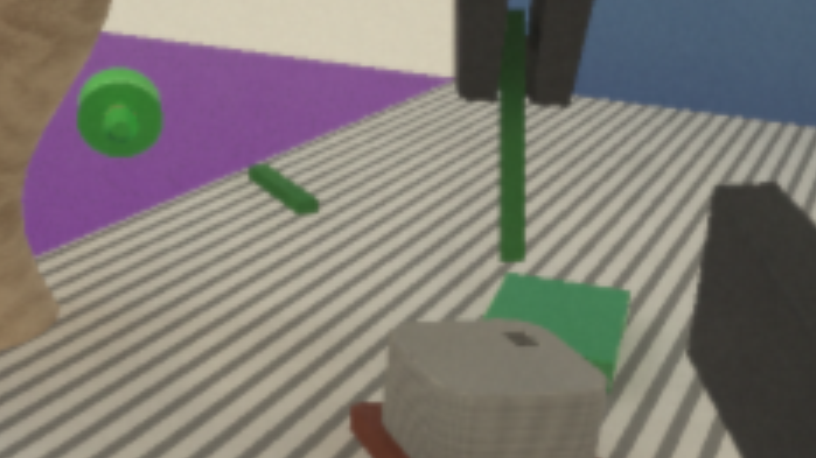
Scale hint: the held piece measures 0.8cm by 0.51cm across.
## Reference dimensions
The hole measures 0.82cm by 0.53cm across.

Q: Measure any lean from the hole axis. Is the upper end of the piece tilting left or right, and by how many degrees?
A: Left, 7 degrees

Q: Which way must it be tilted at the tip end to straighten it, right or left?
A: left

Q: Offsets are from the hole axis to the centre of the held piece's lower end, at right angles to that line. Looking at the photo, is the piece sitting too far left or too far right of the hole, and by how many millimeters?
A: Too far left, 3.9 mm

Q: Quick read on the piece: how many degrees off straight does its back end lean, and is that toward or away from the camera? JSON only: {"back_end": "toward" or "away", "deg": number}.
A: {"back_end": "away", "deg": 9}

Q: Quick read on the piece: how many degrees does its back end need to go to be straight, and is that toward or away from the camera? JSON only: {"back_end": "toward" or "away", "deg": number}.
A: {"back_end": "toward", "deg": 9}

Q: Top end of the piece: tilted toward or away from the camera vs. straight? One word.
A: away
